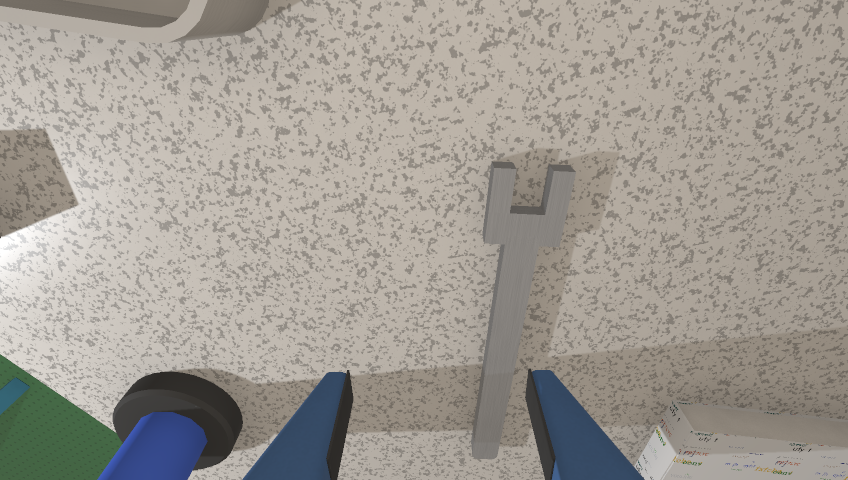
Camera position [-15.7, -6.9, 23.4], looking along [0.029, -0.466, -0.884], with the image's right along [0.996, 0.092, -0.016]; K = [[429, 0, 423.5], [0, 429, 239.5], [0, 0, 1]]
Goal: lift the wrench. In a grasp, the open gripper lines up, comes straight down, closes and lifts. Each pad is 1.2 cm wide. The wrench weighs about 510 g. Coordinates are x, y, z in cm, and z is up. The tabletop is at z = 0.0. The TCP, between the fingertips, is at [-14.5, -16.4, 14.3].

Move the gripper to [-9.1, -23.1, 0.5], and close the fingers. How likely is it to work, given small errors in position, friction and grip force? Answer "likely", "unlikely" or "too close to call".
likely

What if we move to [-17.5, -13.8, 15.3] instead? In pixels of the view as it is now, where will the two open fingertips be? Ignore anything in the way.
[225, 328] and [435, 326]

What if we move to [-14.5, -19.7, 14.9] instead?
[347, 474] and [508, 473]

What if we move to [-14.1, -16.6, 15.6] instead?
[361, 428] and [552, 427]

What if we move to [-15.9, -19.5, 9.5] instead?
[338, 347] and [458, 346]

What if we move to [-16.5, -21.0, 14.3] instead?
[293, 477] and [442, 477]

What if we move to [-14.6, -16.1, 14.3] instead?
[347, 376] and [524, 375]

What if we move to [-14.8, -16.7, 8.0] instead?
[370, 275] and [490, 273]
